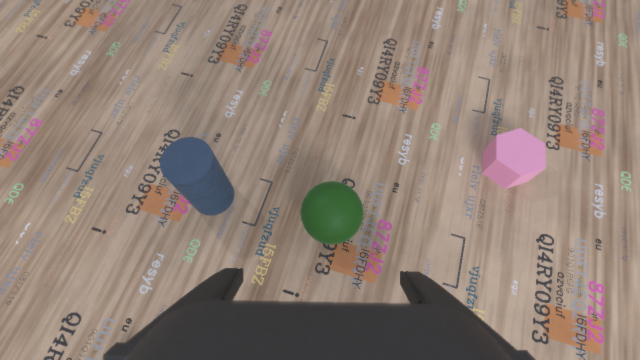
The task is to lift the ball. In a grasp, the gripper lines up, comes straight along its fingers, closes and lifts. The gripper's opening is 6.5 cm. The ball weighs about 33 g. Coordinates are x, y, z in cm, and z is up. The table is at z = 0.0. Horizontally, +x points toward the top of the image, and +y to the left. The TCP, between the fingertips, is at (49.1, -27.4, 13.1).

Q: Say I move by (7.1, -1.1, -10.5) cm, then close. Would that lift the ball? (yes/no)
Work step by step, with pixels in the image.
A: Open fingertips: (292, 200) and (378, 201)
Their height above the table: 2.6 cm
Way in: clear.
The fingers overlap it by 2.5 cm from their tips.
Width at the pads: 4.5 cm
Once gripped, the pads press on it about 15° from head-on.
Weight: about 33 g
Center of mass: (331, 212)
The pads can hold that.
Answer: yes

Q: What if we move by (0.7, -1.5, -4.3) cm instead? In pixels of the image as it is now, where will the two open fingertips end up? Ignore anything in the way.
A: (288, 274) and (410, 276)

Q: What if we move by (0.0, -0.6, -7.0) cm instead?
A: (276, 293) and (386, 295)

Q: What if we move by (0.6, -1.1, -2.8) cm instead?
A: (277, 271) and (409, 273)

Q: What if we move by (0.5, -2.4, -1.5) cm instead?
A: (302, 269) and (443, 272)
